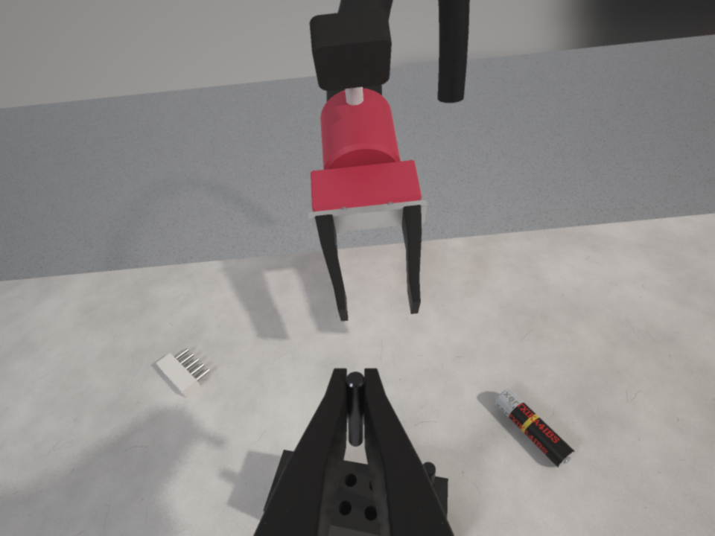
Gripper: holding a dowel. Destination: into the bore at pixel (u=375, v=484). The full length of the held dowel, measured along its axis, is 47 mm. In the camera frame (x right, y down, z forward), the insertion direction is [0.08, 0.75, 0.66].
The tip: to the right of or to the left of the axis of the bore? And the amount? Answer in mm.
6 mm left

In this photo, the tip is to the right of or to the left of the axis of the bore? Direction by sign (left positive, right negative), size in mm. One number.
+6

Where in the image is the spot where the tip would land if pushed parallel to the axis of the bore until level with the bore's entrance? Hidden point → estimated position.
[365, 490]

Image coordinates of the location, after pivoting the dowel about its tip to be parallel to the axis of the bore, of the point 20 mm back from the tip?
[351, 416]

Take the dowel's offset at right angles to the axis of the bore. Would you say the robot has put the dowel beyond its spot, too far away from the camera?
No

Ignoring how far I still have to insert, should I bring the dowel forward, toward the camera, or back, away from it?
I should bring it back.

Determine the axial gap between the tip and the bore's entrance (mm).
60

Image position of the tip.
[355, 439]

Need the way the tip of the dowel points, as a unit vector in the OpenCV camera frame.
[0.00, 0.75, 0.66]

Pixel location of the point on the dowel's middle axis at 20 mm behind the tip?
[355, 416]
